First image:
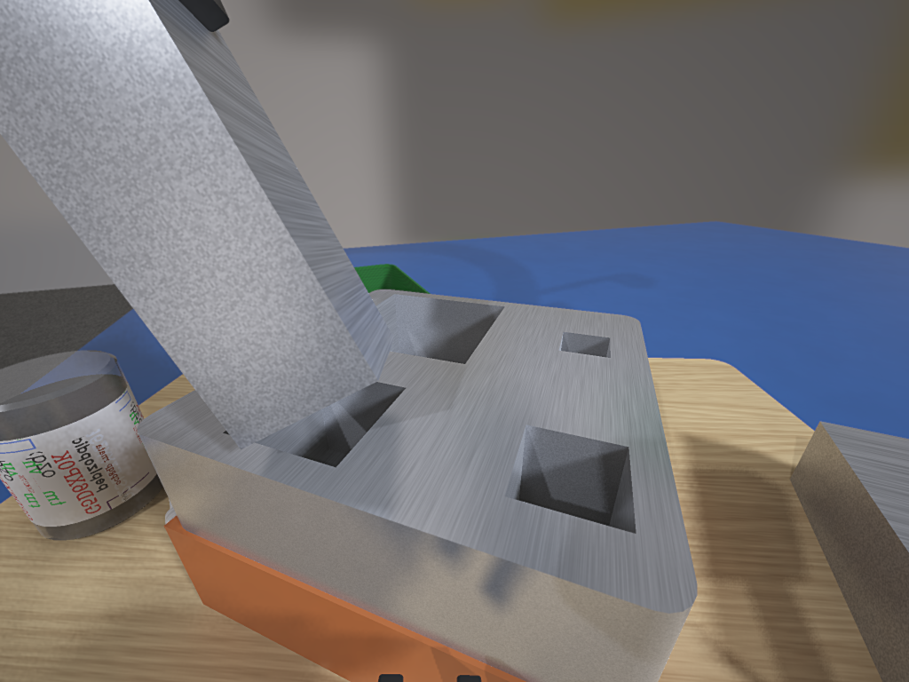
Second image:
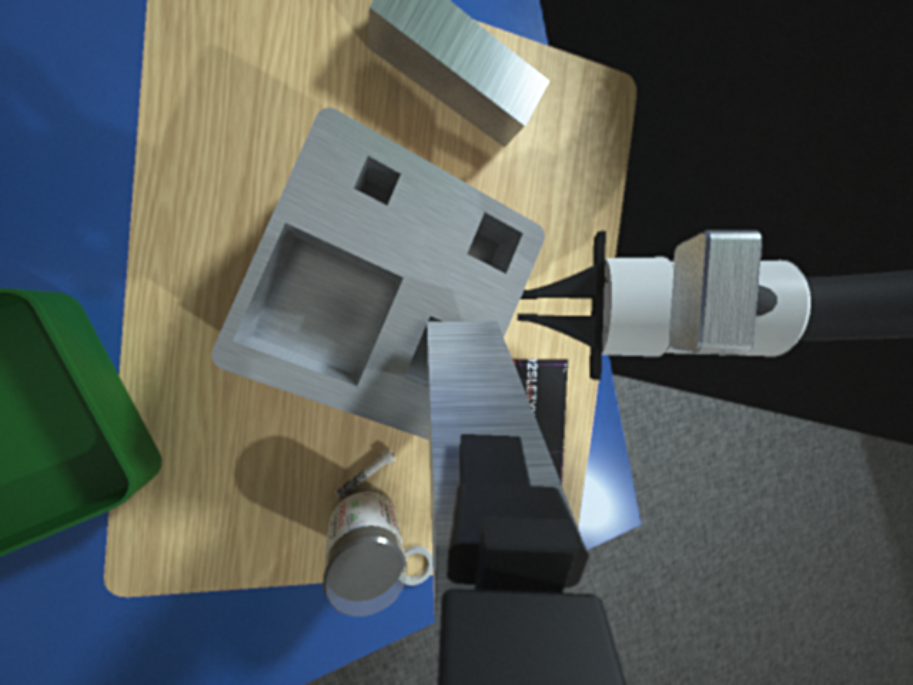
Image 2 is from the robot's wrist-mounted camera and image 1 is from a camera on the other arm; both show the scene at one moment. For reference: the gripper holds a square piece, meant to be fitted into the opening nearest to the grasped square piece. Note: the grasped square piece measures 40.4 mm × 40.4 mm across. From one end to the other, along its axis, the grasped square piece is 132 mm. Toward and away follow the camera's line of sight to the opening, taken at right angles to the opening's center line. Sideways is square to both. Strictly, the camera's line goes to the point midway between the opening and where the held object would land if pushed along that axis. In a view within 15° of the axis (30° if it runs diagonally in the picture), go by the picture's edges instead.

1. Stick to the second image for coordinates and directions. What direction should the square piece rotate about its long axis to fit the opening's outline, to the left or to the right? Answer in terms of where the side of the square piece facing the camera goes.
right
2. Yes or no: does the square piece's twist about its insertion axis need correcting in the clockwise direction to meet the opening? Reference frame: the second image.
Yes
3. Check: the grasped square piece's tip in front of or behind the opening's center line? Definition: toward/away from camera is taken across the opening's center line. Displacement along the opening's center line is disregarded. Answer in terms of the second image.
behind
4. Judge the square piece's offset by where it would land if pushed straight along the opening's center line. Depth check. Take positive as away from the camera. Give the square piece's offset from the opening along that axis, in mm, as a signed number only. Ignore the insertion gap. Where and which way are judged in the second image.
+2.9
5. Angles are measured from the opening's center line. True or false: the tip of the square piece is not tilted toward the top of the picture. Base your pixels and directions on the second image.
False
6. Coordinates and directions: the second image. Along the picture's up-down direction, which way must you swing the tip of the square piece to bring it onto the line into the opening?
Downward
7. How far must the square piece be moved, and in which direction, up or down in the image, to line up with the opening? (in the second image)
7.4 mm down
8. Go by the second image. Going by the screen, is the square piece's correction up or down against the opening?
The correction is down on the screen.
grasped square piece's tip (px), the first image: [329, 385]
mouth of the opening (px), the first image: [322, 408]
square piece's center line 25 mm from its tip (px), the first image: [283, 313]
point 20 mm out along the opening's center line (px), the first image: [311, 355]
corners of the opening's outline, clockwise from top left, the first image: [222, 432], [313, 368], [406, 387], [336, 467]
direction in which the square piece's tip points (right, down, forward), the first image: [0.45, 0.86, 0.25]
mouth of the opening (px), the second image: [447, 359]
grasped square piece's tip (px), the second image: [461, 351]
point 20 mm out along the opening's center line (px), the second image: [455, 363]
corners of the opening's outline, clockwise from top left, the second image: [430, 315], [488, 341], [463, 401], [403, 378]
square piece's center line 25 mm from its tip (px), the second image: [465, 376]
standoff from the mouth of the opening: 12.3 mm
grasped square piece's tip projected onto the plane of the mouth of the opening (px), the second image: [455, 350]
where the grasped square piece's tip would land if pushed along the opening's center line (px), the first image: [335, 418]
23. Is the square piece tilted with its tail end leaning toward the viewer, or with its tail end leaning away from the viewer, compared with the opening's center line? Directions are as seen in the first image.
away
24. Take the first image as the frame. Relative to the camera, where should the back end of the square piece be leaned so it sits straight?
Toward the camera
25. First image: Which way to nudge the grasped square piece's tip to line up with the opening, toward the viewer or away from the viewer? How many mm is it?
7.1 mm away
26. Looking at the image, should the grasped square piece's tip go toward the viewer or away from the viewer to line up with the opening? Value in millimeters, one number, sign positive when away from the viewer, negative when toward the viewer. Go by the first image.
7.1
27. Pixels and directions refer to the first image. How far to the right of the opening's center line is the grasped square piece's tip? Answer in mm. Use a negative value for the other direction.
3.5
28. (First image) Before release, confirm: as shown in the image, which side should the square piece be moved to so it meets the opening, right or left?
Left
